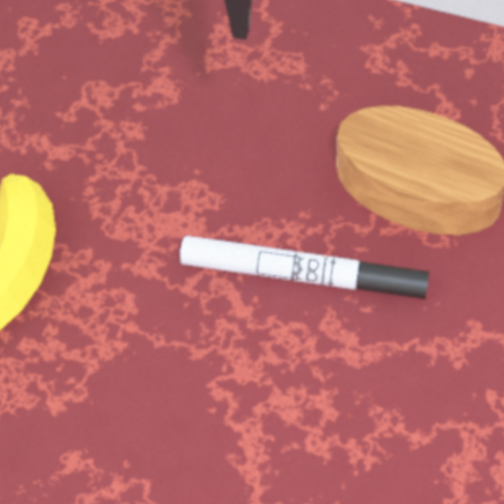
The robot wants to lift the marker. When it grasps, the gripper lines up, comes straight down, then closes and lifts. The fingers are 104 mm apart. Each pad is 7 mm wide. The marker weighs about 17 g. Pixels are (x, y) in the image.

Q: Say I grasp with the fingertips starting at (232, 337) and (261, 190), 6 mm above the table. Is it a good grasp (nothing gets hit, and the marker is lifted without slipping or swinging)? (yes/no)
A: yes
